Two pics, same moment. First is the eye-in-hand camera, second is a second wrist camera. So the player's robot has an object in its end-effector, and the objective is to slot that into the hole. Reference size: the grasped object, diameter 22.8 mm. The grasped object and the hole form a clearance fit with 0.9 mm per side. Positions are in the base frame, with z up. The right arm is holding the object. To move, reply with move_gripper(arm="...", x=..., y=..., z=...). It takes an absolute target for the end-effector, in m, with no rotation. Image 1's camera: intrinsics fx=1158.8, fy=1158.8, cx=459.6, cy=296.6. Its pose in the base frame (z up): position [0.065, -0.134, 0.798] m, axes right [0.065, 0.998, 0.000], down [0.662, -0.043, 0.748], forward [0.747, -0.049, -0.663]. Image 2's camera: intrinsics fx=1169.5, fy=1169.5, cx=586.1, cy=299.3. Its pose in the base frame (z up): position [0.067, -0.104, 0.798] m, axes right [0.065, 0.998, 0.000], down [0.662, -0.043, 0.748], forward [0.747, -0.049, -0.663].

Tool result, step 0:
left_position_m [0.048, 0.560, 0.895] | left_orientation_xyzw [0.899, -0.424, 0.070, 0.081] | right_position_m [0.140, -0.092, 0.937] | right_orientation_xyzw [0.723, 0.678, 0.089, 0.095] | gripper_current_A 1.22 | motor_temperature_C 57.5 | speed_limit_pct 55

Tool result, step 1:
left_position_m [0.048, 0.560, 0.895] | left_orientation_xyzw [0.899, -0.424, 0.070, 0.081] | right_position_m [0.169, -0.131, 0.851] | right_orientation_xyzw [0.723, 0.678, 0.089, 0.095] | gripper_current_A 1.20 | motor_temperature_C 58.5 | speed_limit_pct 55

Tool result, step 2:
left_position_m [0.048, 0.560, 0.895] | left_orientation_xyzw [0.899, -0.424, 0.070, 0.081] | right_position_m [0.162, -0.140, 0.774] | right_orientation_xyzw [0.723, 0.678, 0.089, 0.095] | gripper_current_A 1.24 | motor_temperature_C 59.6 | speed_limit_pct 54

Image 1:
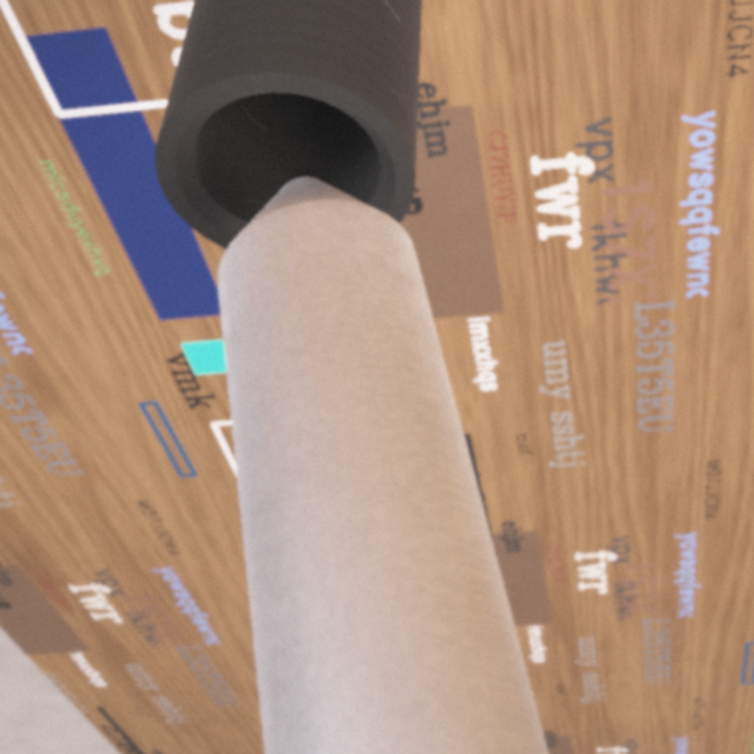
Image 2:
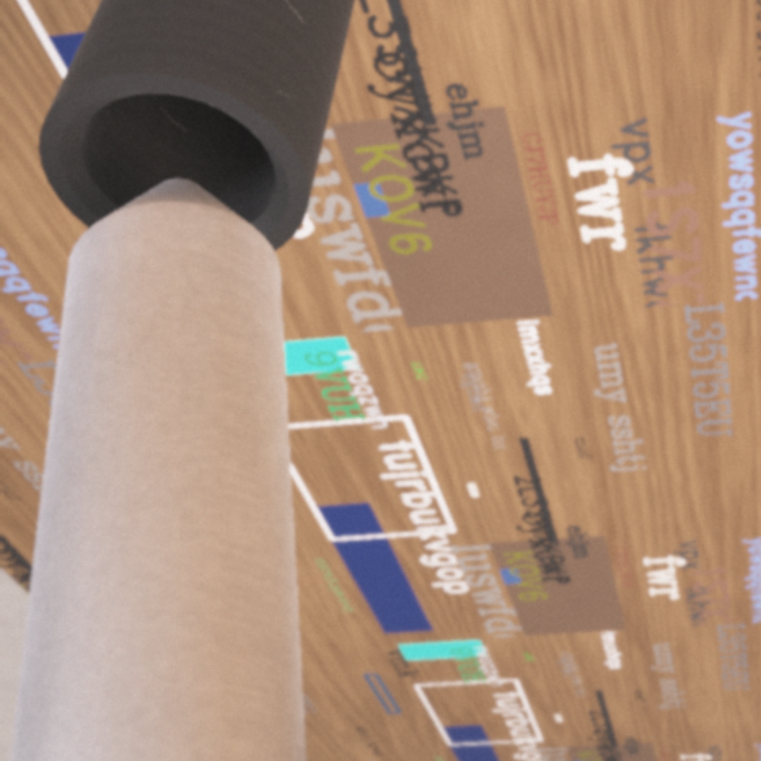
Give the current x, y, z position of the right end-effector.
[0.162, -0.140, 0.774]
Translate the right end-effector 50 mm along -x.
move_gripper(arm="right", x=0.112, y=-0.140, z=0.774)
